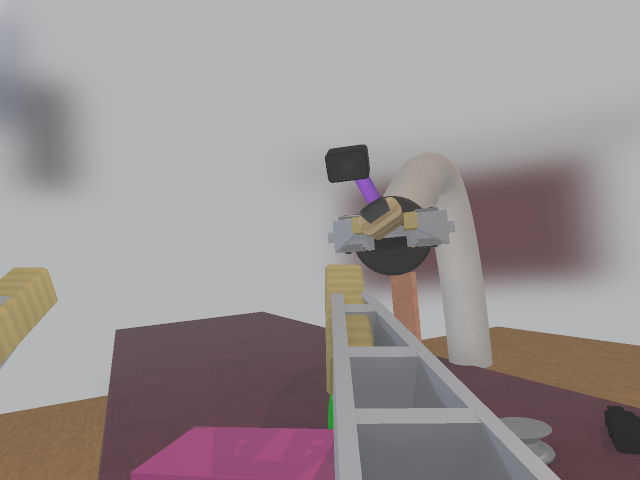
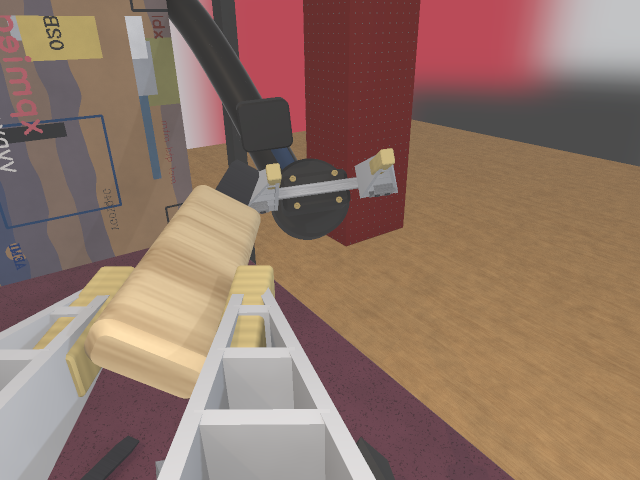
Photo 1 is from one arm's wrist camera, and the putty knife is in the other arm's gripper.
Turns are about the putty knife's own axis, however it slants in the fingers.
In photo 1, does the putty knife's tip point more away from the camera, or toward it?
toward
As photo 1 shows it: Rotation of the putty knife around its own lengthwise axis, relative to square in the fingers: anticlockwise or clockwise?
anticlockwise
